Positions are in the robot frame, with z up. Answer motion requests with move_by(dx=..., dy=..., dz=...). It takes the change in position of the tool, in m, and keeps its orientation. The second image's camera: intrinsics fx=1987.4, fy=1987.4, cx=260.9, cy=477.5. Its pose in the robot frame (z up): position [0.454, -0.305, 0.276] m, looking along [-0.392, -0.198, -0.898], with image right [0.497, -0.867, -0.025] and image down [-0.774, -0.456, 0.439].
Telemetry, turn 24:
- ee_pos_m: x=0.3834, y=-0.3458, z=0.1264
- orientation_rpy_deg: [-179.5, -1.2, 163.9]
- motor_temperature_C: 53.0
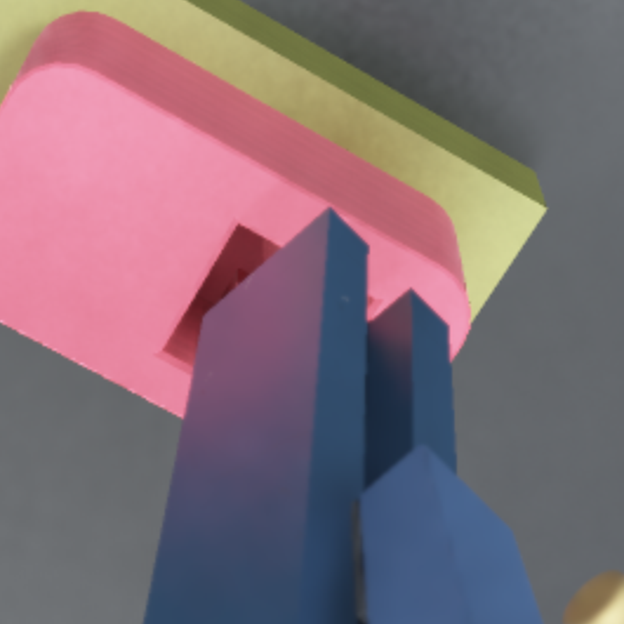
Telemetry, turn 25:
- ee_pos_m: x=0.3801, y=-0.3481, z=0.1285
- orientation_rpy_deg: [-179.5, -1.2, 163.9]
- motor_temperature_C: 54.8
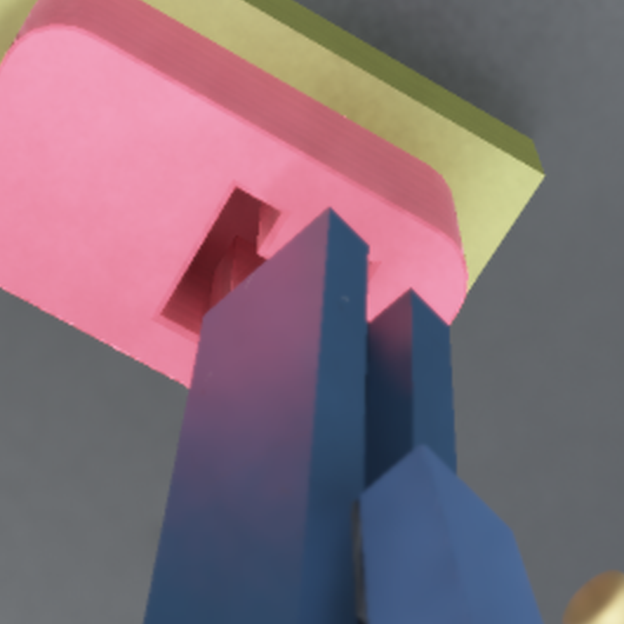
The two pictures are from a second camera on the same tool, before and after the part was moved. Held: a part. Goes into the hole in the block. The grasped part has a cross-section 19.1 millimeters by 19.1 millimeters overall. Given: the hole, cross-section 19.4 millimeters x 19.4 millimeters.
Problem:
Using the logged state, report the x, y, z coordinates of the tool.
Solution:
x=0.3801, y=-0.3481, z=0.1285
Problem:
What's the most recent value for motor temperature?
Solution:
54.8 C
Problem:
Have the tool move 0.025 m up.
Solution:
move_by(dx=0.0000, dy=0.0000, dz=0.0250)
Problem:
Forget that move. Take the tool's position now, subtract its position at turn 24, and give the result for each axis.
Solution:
x=-0.0033, y=-0.0023, z=0.0021
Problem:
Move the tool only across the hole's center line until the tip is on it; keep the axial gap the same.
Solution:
move_by(dx=-0.0100, dy=0.0028, dz=0.0000)
